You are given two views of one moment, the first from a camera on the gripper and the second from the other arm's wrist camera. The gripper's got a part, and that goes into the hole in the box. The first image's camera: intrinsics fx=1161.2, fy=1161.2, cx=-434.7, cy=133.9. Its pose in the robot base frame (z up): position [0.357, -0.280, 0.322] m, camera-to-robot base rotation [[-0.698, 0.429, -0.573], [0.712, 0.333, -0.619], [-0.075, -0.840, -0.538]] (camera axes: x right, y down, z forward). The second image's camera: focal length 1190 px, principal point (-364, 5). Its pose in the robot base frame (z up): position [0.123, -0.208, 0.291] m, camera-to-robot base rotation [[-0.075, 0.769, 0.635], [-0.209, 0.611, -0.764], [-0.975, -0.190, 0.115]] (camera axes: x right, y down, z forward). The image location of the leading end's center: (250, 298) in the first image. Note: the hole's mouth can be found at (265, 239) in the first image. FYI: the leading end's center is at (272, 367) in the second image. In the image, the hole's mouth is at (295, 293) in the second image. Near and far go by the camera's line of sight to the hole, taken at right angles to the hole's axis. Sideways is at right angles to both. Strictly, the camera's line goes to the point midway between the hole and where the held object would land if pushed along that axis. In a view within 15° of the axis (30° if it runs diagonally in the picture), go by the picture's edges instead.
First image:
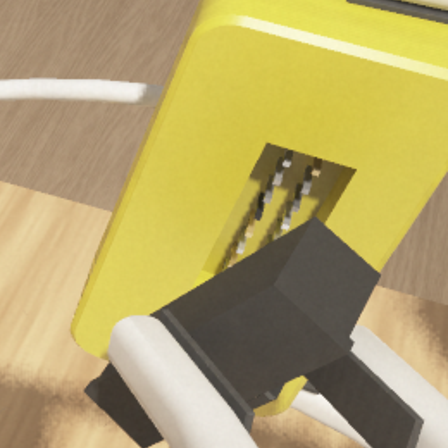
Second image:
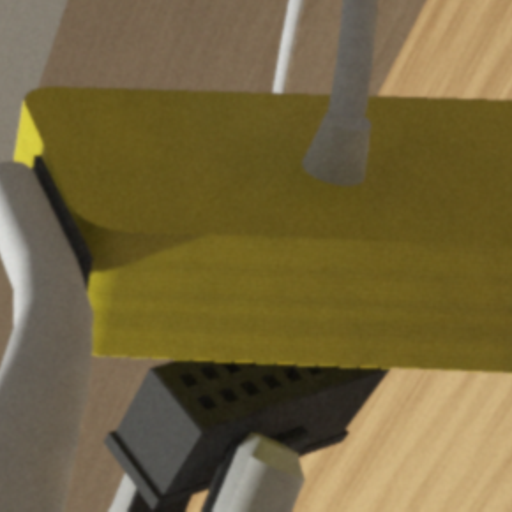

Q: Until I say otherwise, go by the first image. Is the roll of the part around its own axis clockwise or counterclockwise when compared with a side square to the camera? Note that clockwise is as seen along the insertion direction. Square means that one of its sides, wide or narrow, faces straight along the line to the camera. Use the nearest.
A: clockwise

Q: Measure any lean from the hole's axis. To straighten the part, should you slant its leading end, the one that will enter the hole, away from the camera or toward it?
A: toward

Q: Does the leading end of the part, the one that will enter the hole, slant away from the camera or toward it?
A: away

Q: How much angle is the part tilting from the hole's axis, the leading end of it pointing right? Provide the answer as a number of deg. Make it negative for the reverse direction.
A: 11

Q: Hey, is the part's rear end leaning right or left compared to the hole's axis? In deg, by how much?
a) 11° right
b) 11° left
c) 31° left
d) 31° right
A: b

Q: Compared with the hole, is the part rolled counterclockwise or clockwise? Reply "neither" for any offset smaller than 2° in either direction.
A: clockwise

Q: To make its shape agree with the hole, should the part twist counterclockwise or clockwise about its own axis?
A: counterclockwise

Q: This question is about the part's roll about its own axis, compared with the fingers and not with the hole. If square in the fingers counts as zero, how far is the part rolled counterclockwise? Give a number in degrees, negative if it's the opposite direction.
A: -25
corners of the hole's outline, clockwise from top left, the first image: (266, 142), (357, 169), (263, 326), (186, 298)
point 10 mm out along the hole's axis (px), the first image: (253, 295)
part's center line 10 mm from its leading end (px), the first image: (219, 347)
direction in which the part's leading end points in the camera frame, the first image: [0.68, -0.46, 0.58]
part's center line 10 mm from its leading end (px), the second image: (239, 417)
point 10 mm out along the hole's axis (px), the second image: (274, 364)
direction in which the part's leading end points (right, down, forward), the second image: [0.06, -0.79, -0.61]
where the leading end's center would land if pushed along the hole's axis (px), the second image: (294, 292)
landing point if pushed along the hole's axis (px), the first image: (263, 238)

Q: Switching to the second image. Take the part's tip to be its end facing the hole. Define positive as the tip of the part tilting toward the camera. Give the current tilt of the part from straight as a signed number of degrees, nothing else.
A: 8

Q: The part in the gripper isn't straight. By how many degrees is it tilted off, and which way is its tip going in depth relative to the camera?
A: 8°, tip toward the camera

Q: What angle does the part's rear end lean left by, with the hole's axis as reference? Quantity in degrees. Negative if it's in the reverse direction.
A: 10
